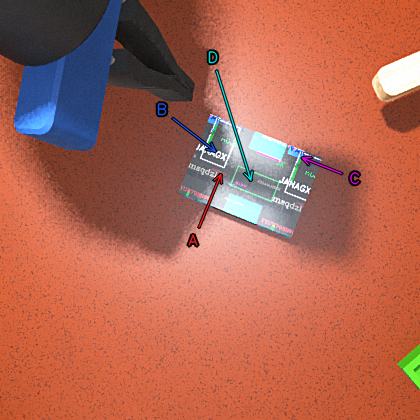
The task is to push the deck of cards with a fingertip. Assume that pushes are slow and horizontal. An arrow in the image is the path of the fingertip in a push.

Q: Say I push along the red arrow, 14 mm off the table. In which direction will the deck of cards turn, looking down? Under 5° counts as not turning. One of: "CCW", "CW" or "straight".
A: CW
